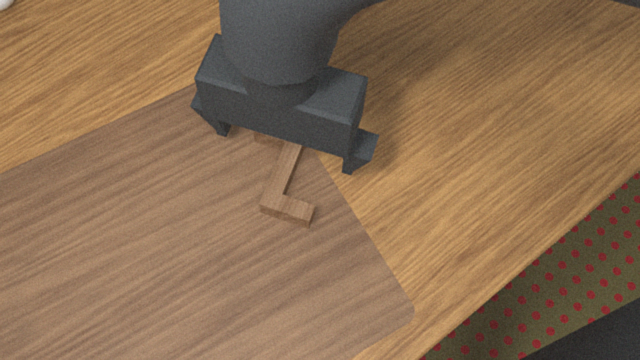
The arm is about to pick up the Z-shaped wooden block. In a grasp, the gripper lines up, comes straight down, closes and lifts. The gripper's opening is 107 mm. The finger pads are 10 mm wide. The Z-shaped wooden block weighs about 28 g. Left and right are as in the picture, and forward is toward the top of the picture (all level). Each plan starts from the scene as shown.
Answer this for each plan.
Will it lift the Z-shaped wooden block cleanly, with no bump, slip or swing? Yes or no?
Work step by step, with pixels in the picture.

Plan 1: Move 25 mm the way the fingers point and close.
Open fingertips: (231, 143) and (341, 177)
Their height above the table: 6 mm
Way in: clear.
The fingers overlap it by 15 mm from their tips.
Width at the pads: 15 mm
Once gripped, the pads press on it head-on.
Weight: about 28 g
Center of mass: (283, 172), 13 mm horizontally from the middle of where it's gripped
The pads can hold that.
Answer: Yes

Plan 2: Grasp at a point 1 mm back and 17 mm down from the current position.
Open fingertips: (230, 141) and (342, 175)
Their height above the table: 15 mm
Way in: clear.
The fingers overlap it by 6 mm from their tips.
Width at the pads: 15 mm
Once gripped, the pads press on it head-on.
Weight: about 28 g
Center of mass: (283, 172), 12 mm horizontally from the middle of where it's gripped
The pads can hold that.
Answer: Yes

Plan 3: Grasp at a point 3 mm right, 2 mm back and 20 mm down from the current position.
Open fingertips: (234, 144) and (345, 178)
Their height above the table: 11 mm
Way in: clear.
The fingers overlap it by 10 mm from their tips.
Width at the pads: 15 mm
Once gripped, the pads press on it head-on.
Weight: about 28 g
Center of mass: (283, 172), 12 mm horizontally from the middle of where it's gripped
The pads can hold that.
Answer: Yes

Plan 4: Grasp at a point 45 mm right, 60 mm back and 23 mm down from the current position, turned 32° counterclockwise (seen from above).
Open fingertips: (277, 235) and (394, 208)
Their height above the table: 9 mm
Way in: clear.
The fingers overlap it by 12 mm from their tips.
They only catch its edge, so the first finger pushes it aside.
Answer: No

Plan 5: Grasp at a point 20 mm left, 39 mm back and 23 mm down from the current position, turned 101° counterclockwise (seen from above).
Open fingertips: (252, 255) and (272, 145)
Their height above the table: 9 mm
Way in: a finger hits the Z-shaped wooden block at (278, 138).
Answer: No

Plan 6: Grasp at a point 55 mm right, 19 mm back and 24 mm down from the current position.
Open fingertips: (291, 162) and (403, 197)
Their height above the table: 7 mm
Way in: a finger hits the Z-shaped wooden block at (291, 150).
Answer: No
